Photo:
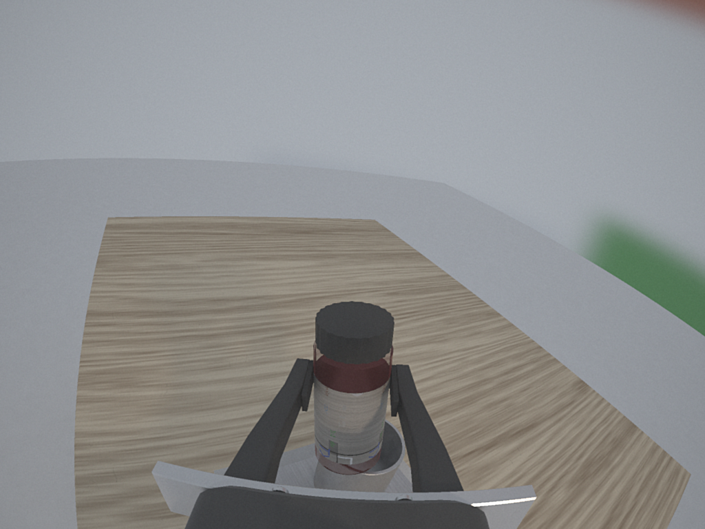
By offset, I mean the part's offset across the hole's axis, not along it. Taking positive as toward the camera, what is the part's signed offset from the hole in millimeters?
+15.0 mm

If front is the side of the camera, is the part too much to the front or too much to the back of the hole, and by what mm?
Too much to the front, 15.0 mm.

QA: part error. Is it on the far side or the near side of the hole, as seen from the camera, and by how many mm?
Near side, 15.0 mm

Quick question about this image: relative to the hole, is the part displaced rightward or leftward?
It's displaced leftward.

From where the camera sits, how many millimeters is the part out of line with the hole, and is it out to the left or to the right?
7.4 mm, to the left

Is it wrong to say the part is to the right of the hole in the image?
Yes

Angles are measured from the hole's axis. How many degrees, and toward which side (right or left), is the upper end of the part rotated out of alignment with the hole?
11° to the left

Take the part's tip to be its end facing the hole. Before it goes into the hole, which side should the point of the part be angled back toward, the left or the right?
It should be angled back toward the left.

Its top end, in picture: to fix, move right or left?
right

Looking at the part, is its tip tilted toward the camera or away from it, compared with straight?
toward
